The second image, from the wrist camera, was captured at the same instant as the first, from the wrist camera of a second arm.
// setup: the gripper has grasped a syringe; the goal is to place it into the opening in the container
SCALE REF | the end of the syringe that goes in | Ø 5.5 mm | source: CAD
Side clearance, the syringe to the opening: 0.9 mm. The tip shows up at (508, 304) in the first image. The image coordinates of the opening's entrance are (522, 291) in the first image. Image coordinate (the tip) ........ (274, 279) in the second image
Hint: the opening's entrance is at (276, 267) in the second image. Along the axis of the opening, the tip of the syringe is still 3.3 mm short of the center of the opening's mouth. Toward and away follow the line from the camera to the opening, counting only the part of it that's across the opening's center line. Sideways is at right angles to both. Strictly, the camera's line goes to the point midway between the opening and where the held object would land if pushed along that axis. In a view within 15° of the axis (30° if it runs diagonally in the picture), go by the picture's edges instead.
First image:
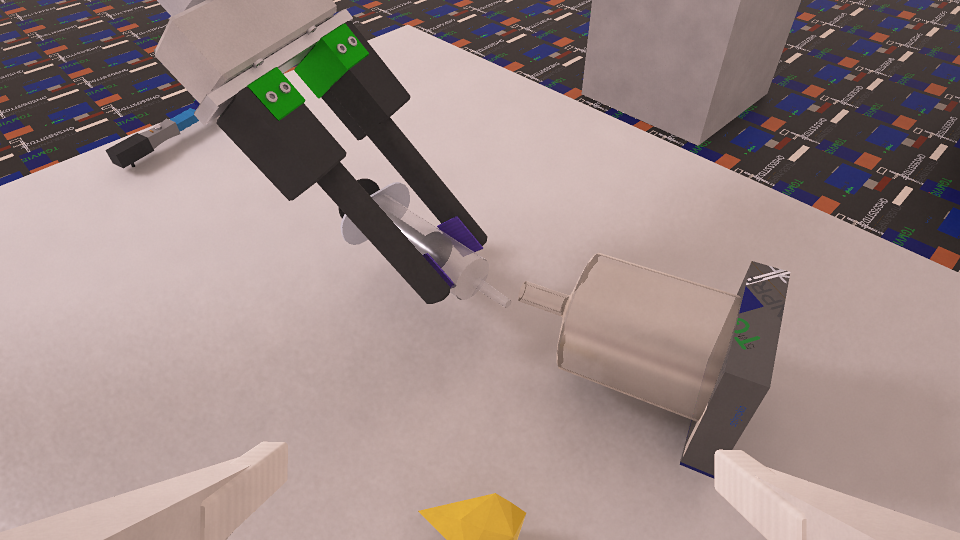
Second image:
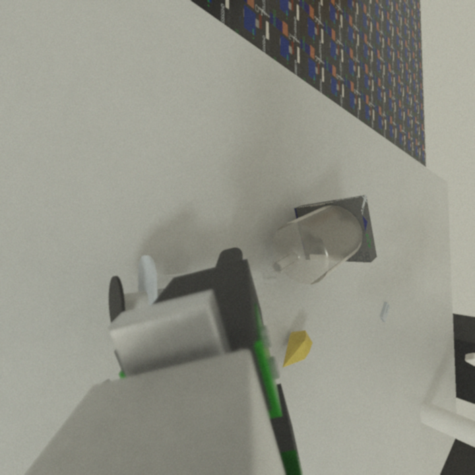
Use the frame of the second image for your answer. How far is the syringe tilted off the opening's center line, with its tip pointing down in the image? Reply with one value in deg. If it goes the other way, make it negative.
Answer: 16
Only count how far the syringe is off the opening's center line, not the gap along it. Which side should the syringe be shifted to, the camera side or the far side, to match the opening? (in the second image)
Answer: The camera side, 6 mm.
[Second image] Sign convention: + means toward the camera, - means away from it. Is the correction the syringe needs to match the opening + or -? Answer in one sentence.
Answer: The correction is +.
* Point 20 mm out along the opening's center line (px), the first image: (484, 277)
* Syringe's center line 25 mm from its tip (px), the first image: (470, 277)
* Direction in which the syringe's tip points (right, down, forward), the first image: [0.71, 0.48, -0.51]
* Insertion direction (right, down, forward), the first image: [0.89, 0.31, -0.33]
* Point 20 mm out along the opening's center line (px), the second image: (259, 277)
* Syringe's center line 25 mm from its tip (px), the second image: (250, 282)
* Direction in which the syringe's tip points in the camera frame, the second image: [0.78, 0.00, 0.62]
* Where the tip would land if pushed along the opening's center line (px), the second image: (277, 277)
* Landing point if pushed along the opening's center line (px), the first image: (514, 306)
